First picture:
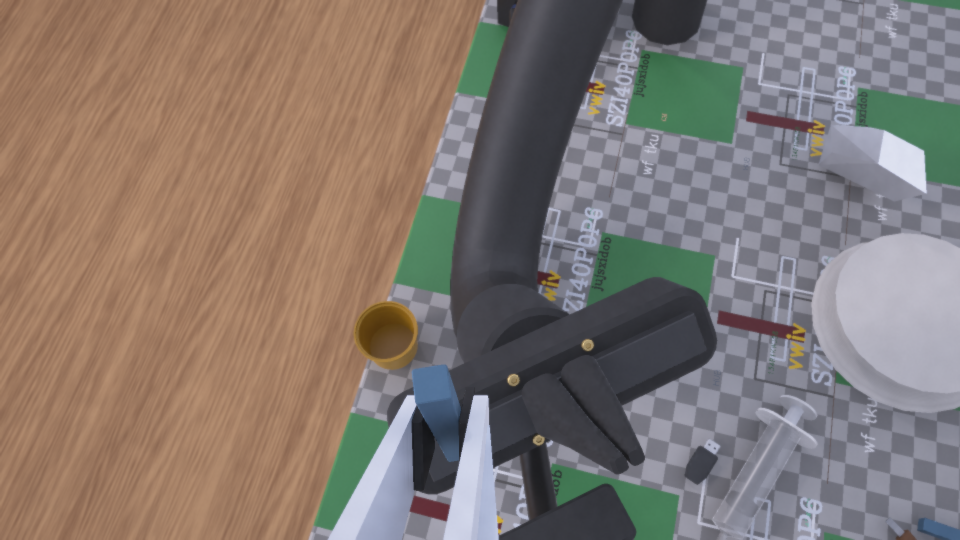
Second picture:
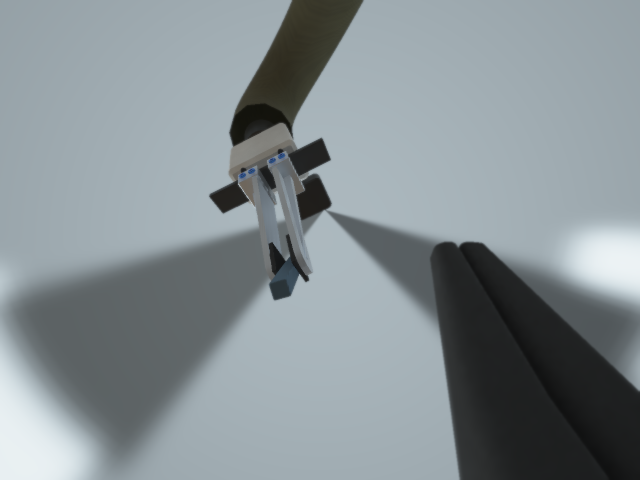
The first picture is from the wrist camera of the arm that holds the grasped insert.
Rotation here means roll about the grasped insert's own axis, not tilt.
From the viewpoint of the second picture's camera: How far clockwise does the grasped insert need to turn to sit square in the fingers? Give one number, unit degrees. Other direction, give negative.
-10
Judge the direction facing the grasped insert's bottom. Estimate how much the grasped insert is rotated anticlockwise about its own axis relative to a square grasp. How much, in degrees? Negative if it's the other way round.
-10
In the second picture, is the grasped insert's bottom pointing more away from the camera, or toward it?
Toward
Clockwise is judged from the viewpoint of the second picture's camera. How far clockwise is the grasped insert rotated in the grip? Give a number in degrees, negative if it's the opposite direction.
10
